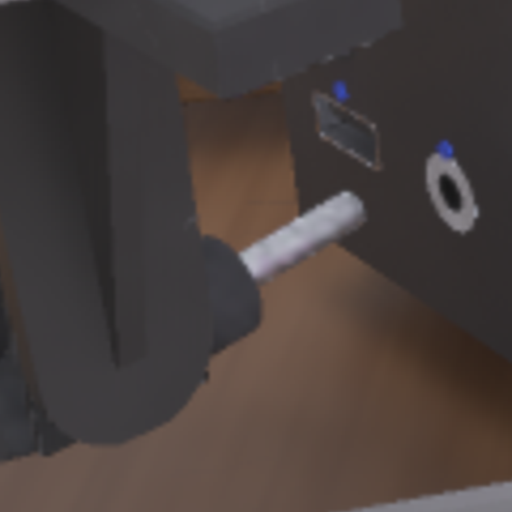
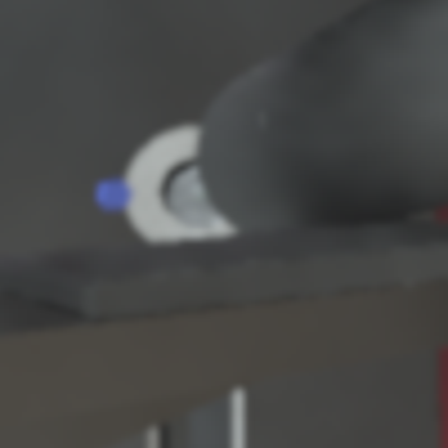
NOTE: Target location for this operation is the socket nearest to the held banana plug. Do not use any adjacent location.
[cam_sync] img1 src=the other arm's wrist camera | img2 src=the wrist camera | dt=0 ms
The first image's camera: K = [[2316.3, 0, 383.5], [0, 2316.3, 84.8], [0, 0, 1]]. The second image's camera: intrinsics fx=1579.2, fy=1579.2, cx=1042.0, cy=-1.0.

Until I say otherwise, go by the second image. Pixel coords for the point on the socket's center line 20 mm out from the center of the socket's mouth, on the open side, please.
[286, 203]
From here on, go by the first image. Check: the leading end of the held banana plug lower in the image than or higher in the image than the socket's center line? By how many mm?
2.4 mm higher
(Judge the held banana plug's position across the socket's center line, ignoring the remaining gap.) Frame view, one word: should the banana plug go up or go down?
down
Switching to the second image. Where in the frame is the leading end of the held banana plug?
[199, 199]
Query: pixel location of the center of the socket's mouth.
[194, 188]
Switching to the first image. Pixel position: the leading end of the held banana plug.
[355, 207]
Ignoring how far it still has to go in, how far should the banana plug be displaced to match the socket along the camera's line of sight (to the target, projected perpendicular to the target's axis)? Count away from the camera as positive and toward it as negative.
+1.5 mm
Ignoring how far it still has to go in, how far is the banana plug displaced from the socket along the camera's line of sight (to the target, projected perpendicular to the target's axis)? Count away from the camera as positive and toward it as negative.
-1.5 mm
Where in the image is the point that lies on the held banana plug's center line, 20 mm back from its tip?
[211, 293]
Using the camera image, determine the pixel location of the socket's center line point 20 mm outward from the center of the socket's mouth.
[292, 258]
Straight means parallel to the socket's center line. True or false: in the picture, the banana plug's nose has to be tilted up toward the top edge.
False
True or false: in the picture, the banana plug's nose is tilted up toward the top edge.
True
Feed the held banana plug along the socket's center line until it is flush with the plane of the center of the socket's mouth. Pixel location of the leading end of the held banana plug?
[448, 169]
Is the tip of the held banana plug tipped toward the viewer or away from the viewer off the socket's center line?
Away
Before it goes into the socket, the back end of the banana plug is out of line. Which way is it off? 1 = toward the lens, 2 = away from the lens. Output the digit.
1
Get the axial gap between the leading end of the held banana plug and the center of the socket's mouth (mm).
11.9
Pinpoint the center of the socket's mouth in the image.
[450, 192]
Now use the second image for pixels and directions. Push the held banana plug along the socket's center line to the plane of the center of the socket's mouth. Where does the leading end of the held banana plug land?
[150, 191]
